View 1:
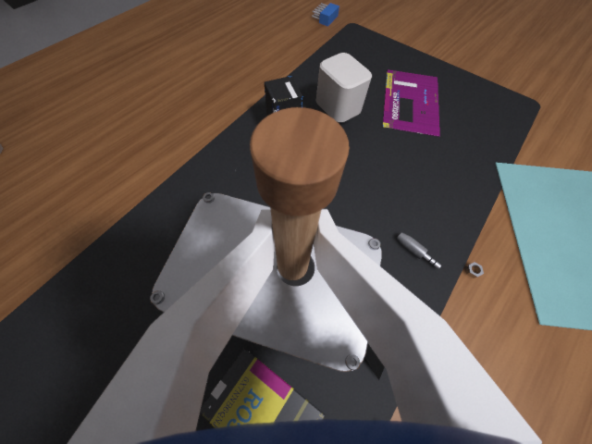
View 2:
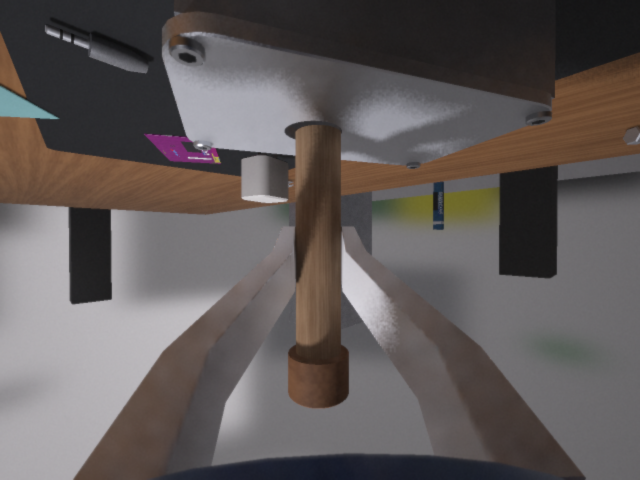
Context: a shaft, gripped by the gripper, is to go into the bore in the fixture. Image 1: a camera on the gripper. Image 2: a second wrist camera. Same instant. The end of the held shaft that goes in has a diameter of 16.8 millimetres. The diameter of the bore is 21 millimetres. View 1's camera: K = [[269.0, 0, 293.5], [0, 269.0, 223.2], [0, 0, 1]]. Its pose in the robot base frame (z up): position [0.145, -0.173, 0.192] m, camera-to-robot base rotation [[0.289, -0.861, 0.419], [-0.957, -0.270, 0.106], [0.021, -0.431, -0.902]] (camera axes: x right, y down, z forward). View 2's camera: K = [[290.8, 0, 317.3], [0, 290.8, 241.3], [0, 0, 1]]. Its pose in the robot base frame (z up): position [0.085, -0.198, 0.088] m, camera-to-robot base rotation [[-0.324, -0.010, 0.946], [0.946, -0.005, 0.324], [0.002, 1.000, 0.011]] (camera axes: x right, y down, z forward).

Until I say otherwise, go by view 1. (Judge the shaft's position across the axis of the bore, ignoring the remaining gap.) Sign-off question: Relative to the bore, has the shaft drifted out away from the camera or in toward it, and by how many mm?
Out away from the camera, 0.8 mm

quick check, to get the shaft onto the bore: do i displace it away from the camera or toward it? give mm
toward the camera, 0.8 mm

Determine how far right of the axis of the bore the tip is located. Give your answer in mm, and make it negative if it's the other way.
-1.9

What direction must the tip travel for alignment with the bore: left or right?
Right
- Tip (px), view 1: [292, 265]
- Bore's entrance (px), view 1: [295, 267]
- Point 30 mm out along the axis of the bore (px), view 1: [297, 247]
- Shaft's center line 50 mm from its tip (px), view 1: [294, 226]
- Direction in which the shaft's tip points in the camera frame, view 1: [-0.02, 0.43, 0.90]
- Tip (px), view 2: [318, 133]
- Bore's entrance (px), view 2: [313, 132]
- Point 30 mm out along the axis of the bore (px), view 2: [313, 214]
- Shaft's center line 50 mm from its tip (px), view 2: [318, 269]
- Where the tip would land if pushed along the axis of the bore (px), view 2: [318, 133]
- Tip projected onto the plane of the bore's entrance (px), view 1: [292, 265]

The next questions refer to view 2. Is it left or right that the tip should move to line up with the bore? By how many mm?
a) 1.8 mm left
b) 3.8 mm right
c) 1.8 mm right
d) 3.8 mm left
a

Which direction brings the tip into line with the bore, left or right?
Left

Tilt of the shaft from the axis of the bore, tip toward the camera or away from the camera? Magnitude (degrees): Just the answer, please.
0°

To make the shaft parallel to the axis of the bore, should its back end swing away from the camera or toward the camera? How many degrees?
0°
